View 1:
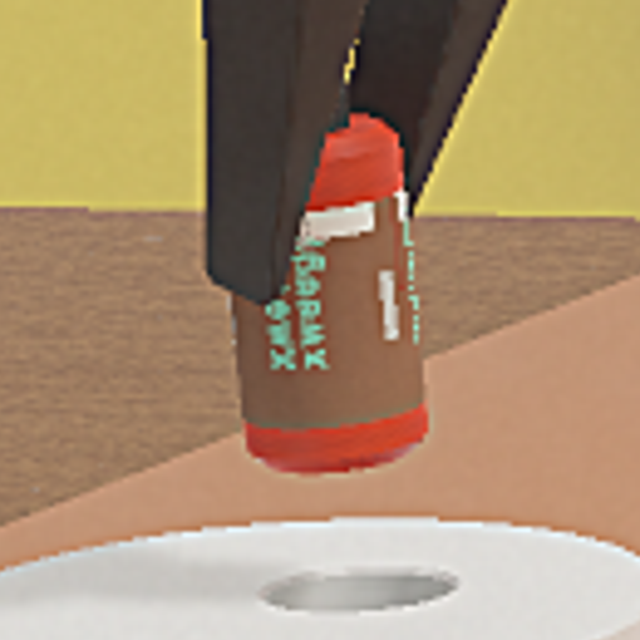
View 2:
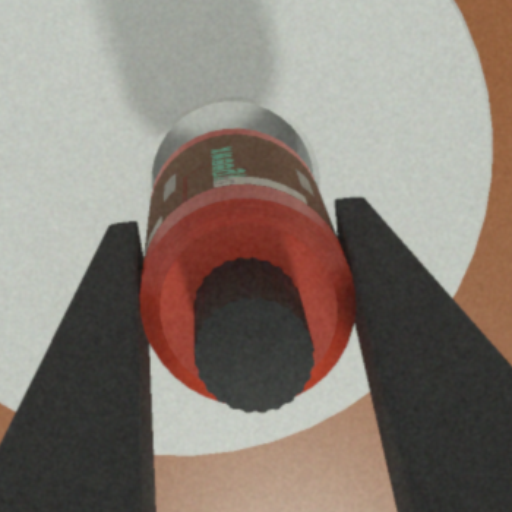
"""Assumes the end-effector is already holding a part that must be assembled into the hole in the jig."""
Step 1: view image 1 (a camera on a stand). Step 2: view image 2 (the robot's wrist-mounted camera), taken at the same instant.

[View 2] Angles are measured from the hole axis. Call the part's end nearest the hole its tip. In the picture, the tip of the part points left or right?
right
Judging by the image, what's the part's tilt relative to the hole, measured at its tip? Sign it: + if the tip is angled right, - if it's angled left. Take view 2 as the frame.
3°
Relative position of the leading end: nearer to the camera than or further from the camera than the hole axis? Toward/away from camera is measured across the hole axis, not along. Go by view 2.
Nearer
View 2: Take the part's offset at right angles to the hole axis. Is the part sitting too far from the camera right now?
No
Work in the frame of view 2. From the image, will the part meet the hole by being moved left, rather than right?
No
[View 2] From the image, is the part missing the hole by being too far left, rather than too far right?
Yes
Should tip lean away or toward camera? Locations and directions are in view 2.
toward
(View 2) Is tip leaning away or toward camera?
away
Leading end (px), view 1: (339,455)
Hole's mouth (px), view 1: (358,588)
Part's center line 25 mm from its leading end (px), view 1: (316,241)
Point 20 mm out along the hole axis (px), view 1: (348,417)
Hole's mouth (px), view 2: (232,182)
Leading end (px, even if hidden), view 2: (234,208)
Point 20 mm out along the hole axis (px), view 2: (246,224)
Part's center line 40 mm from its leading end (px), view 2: (249,317)
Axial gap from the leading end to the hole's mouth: 15.8 mm
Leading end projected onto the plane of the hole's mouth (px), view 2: (224,176)
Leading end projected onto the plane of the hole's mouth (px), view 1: (347,589)
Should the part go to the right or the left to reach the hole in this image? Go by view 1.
The right
